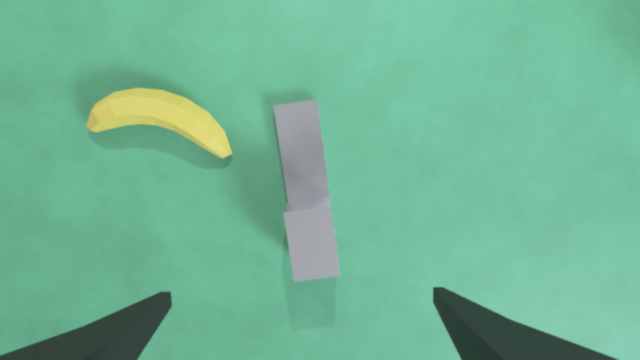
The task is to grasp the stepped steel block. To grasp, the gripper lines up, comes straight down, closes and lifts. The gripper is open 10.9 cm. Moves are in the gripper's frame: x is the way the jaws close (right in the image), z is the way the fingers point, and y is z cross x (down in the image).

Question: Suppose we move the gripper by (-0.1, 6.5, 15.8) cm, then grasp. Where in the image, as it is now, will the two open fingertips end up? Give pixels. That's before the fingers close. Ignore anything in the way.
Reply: (250, 279) and (374, 277)

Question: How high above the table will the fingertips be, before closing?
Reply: 2.3 cm

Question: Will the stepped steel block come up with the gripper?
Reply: No.

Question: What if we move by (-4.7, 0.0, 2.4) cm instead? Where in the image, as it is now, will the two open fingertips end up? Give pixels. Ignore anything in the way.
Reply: (95, 275) and (320, 272)

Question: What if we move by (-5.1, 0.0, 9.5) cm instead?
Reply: (154, 231) and (315, 228)
